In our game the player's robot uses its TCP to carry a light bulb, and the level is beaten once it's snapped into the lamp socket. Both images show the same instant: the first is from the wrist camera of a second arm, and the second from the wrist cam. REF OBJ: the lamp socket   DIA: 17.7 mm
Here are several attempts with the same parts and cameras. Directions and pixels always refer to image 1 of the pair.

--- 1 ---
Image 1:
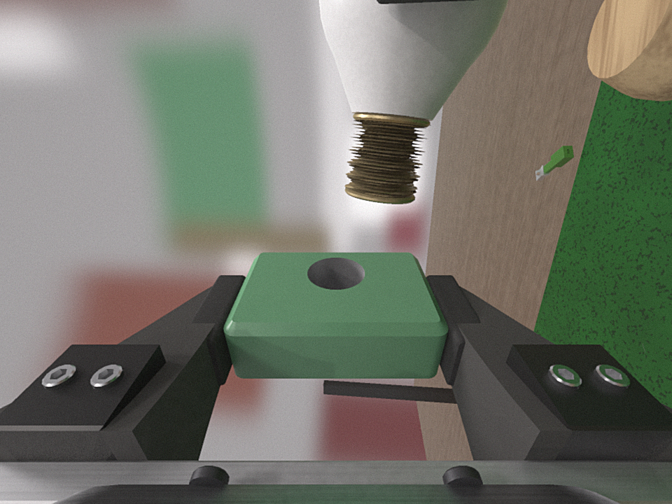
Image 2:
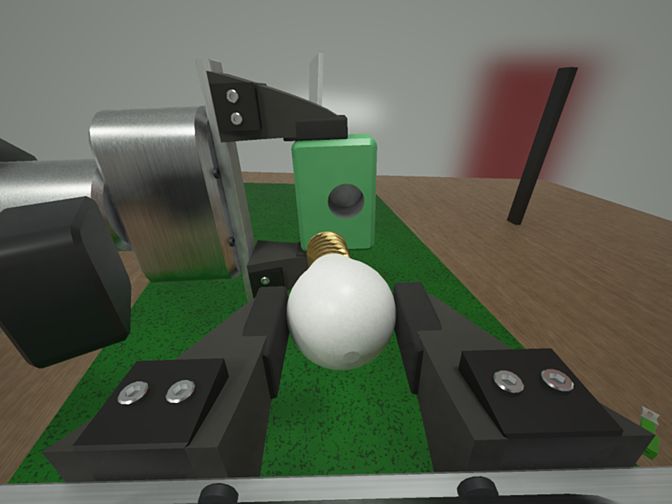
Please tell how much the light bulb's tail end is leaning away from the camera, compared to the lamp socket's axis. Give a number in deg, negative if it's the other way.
8.4
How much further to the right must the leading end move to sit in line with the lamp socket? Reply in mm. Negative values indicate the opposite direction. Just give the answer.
-10.7
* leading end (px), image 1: (379, 196)
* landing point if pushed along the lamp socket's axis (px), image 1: (372, 291)
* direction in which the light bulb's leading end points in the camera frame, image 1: [-0.10, 0.92, 0.37]

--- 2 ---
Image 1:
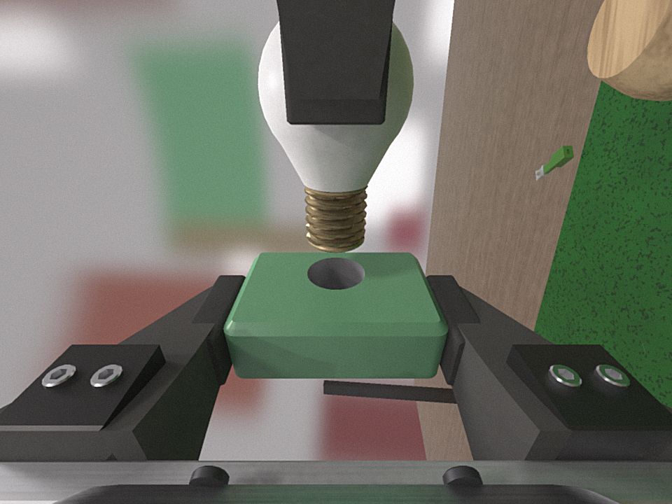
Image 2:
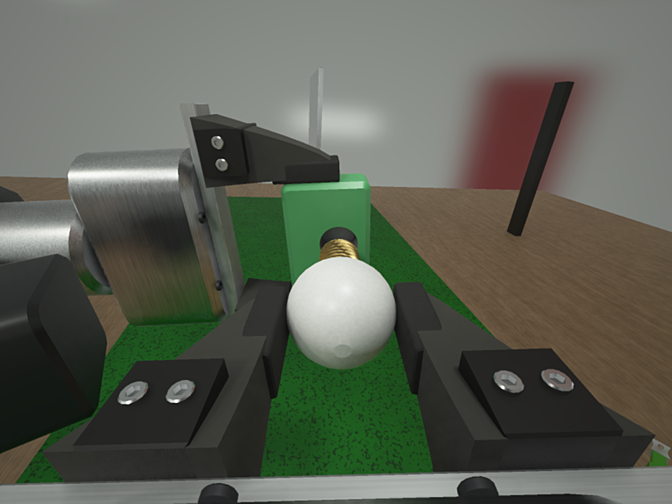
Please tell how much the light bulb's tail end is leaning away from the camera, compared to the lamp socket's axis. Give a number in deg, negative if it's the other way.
0.0
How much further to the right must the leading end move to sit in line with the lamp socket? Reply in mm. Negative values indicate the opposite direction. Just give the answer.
0.0
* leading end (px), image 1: (336, 239)
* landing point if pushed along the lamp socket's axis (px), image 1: (336, 272)
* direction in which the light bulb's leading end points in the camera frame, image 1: [0.00, 0.86, 0.50]

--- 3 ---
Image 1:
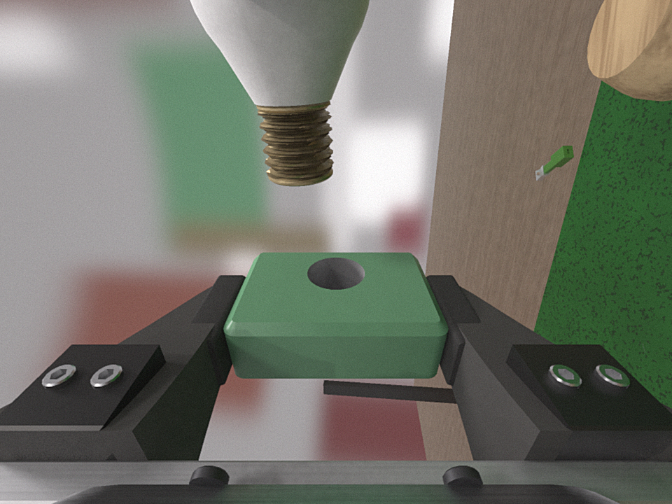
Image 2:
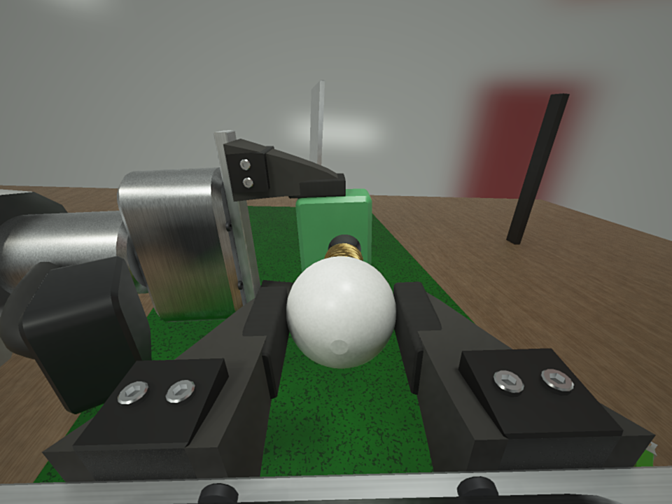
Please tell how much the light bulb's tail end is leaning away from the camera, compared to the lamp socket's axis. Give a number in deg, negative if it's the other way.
-2.6
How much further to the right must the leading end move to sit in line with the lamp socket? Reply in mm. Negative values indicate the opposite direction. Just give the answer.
8.9
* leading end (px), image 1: (301, 175)
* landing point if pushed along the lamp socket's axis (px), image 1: (306, 274)
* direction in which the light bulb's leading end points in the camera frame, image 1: [0.04, 0.84, 0.54]

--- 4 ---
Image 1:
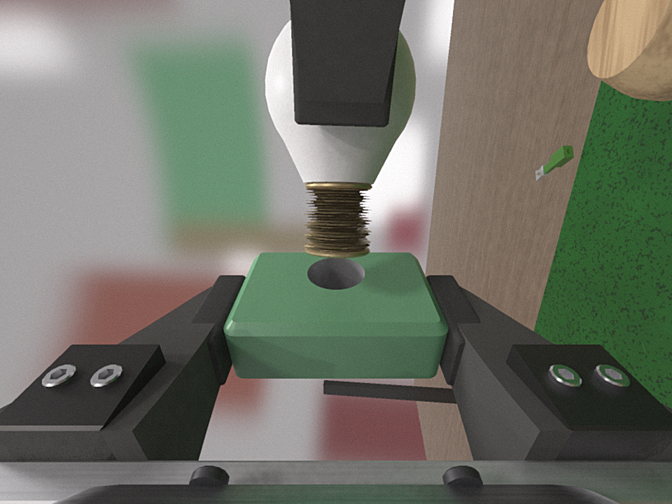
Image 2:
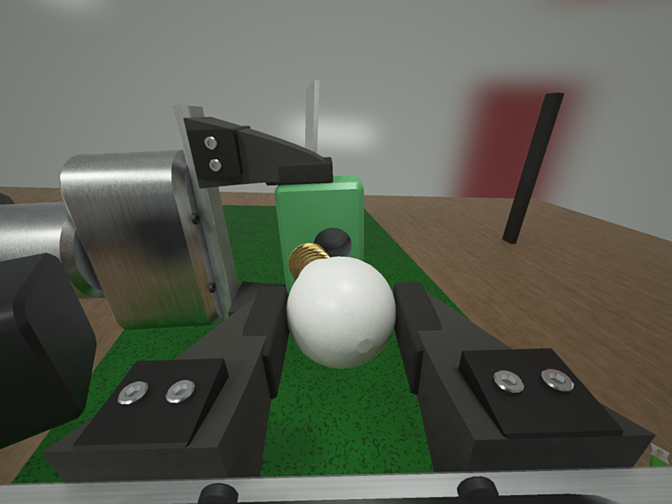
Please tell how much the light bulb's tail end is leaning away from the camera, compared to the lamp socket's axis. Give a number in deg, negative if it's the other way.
20.4
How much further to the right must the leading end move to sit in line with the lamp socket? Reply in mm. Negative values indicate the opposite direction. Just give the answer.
-0.4
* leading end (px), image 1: (337, 252)
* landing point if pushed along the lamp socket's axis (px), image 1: (337, 294)
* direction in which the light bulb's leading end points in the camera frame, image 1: [-0.02, 0.99, 0.17]

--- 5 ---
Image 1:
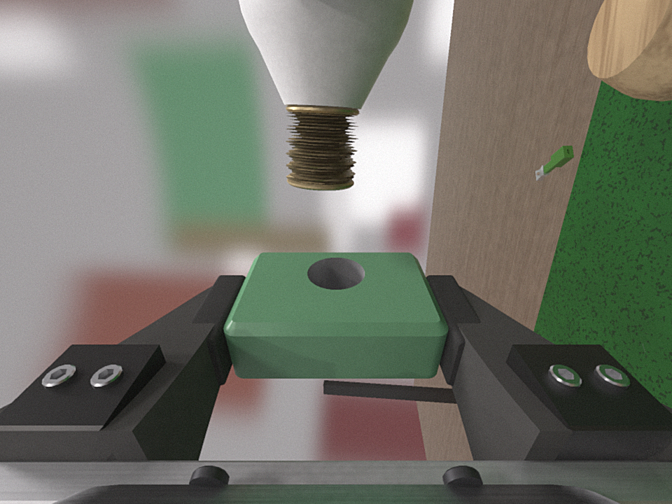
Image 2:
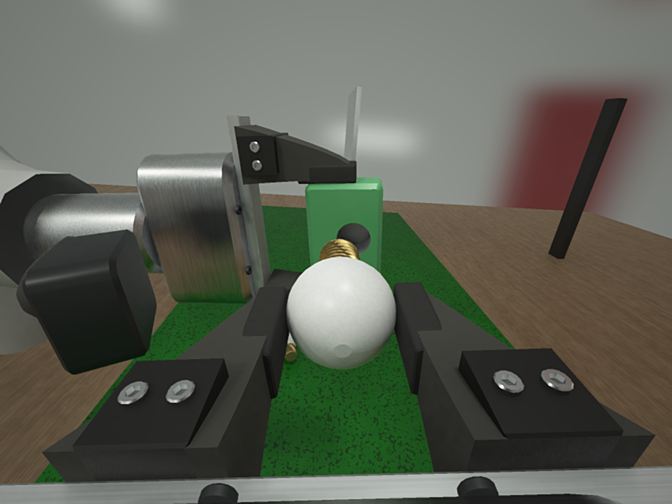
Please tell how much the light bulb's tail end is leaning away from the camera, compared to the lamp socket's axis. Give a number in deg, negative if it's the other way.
6.4
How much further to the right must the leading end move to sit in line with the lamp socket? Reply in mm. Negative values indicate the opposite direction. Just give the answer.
3.8
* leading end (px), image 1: (320, 183)
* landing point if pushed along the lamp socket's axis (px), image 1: (323, 280)
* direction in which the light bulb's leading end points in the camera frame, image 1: [-0.05, 0.91, 0.40]
